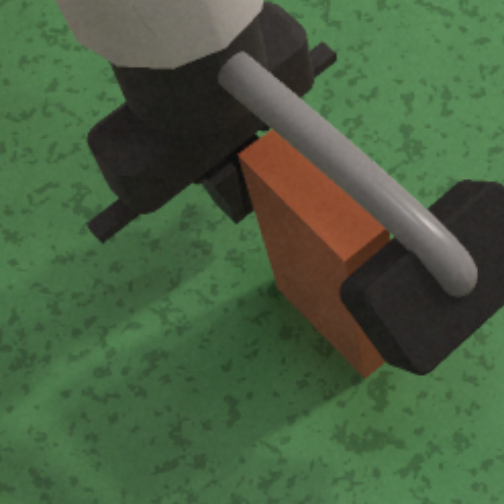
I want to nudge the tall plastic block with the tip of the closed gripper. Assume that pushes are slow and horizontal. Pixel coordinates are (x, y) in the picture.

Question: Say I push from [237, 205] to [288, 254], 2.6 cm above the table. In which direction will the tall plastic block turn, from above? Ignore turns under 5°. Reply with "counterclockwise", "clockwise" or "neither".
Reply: neither
